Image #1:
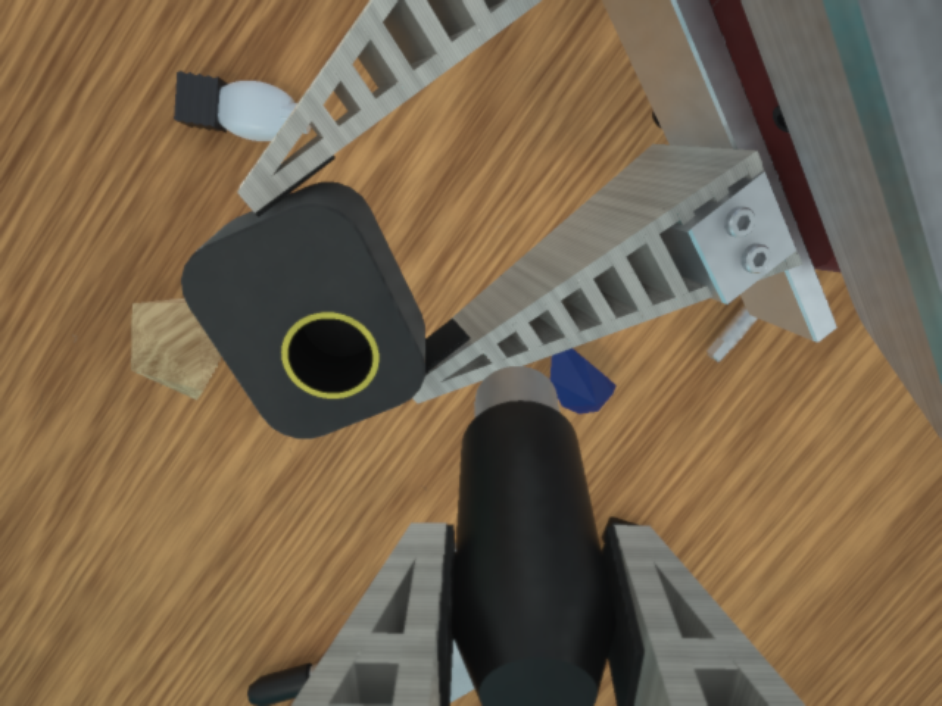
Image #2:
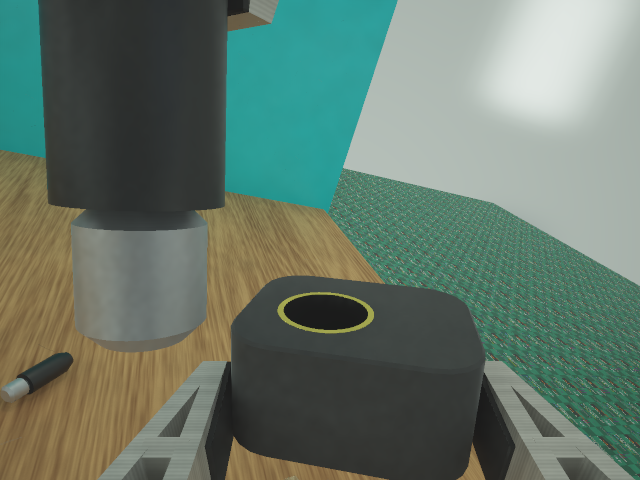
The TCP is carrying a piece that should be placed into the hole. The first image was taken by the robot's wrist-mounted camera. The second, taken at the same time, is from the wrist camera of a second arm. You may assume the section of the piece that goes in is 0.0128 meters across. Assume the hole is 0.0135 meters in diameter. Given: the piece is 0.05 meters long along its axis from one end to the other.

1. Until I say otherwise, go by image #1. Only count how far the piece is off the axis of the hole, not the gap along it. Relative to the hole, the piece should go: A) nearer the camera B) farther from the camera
A
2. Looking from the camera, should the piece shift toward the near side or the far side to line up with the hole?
Near side
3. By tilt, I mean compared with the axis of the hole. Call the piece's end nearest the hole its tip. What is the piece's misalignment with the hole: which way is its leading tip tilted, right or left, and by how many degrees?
Right, 5.1 degrees
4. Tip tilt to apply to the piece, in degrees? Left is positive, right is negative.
+5.1°
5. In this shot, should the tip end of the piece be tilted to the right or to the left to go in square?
It should be tilted to the left.
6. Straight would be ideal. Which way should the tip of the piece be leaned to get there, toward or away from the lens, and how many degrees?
Away from the lens, 3.4°
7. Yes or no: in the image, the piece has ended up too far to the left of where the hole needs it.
No
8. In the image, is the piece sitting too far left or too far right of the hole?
Right
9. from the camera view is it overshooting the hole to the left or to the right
to the right
